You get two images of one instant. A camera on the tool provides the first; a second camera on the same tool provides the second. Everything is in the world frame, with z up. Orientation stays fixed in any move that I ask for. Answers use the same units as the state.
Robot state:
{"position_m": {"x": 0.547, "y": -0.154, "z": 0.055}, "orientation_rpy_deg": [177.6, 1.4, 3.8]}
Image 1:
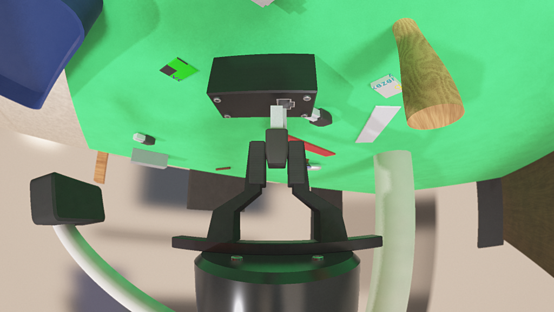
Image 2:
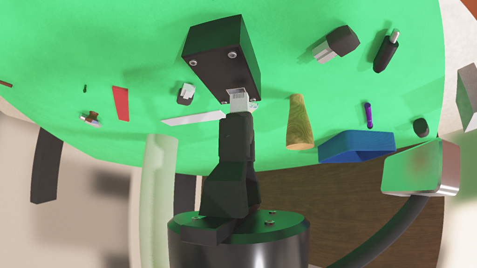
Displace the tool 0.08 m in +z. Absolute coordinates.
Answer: {"x": 0.547, "y": -0.154, "z": 0.135}
